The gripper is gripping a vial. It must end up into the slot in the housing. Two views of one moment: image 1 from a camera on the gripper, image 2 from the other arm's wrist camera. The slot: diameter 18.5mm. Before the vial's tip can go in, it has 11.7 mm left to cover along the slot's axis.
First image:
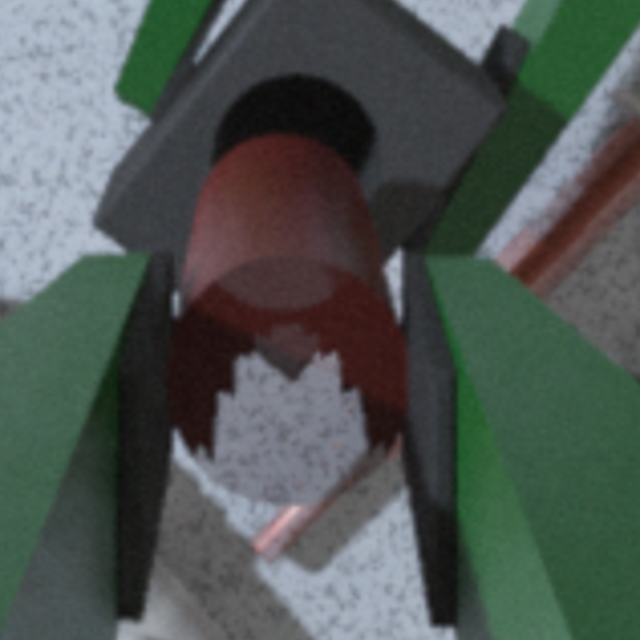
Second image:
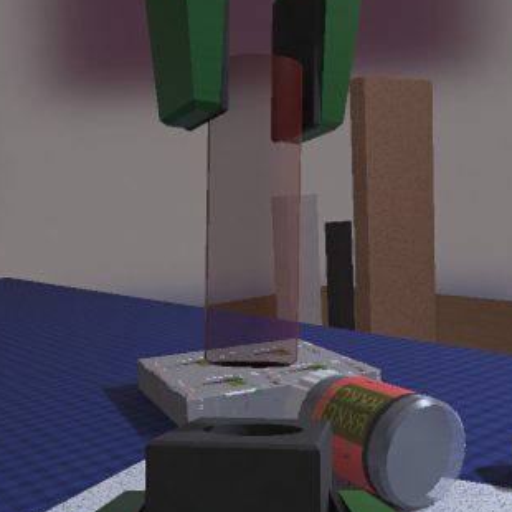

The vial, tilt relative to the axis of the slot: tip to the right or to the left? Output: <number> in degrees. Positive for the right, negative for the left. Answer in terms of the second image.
-1
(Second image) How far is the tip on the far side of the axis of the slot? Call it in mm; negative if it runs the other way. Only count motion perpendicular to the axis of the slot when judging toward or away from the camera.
3.8
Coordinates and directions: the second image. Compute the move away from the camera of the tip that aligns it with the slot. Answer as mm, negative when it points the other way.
-3.8
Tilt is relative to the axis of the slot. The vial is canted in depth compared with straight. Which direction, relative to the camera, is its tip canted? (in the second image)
Away from the camera
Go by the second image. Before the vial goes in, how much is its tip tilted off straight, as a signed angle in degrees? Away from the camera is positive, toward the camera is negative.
+3°
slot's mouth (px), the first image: (296, 159)
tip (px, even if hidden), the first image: (282, 220)
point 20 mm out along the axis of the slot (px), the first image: (297, 205)
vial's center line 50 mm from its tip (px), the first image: (287, 358)
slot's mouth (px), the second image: (253, 429)
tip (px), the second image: (250, 364)
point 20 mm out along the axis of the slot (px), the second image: (253, 319)
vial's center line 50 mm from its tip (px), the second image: (255, 97)
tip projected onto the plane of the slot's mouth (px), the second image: (250, 426)
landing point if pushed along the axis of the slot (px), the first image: (282, 192)
